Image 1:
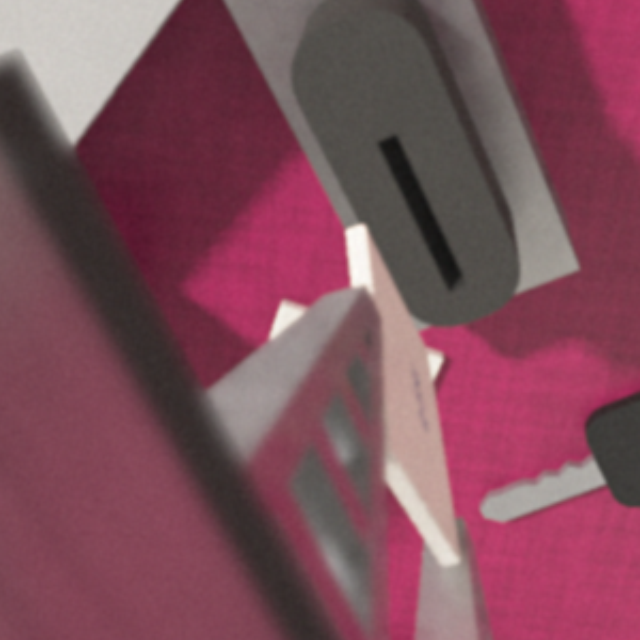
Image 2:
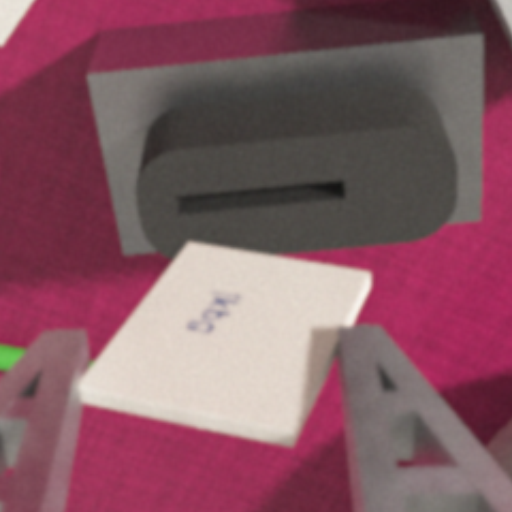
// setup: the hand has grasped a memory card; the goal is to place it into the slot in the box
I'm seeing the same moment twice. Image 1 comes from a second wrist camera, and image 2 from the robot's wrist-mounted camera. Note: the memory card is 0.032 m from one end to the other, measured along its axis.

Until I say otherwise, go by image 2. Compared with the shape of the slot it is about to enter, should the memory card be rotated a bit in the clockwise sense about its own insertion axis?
No

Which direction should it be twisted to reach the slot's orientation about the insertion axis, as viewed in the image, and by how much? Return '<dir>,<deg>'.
counterclockwise,5

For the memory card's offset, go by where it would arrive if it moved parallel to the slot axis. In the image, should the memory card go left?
Yes

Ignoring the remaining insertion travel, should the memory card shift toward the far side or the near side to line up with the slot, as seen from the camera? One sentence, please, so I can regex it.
It should shift toward the far side.

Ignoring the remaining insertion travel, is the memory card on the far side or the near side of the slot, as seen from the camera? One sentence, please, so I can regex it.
It is on the near side.

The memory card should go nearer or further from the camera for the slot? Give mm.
Further, 3.4 mm.

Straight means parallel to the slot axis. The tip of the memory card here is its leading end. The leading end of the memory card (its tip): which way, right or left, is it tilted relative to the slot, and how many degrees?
Right, 20°
